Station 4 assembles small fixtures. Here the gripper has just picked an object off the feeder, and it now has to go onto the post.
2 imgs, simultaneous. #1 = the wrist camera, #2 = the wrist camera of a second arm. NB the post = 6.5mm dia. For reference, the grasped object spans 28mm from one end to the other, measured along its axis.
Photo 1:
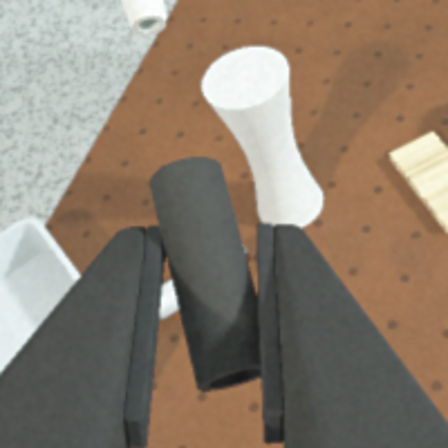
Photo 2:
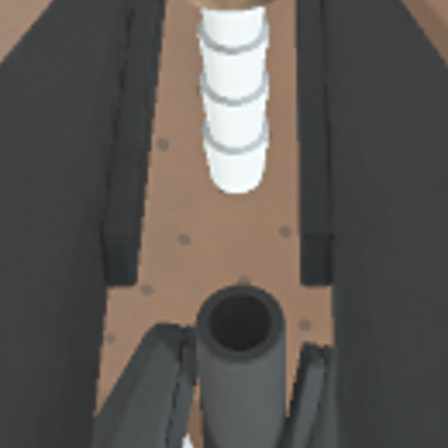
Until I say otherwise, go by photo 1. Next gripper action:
It's lined up and straight, so guide it straight on.
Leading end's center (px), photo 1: [185, 173]
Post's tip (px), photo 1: [149, 25]
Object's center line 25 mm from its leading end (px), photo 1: [231, 354]
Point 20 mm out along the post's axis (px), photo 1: [178, 144]
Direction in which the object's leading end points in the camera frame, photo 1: [-0.28, -0.86, 0.42]
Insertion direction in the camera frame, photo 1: [-0.27, -0.86, 0.43]
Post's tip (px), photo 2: [236, 172]
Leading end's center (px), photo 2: [240, 322]
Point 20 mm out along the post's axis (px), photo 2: [239, 297]
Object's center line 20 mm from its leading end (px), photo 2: [244, 425]
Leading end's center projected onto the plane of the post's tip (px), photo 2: [236, 171]
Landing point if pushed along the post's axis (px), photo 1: [149, 25]
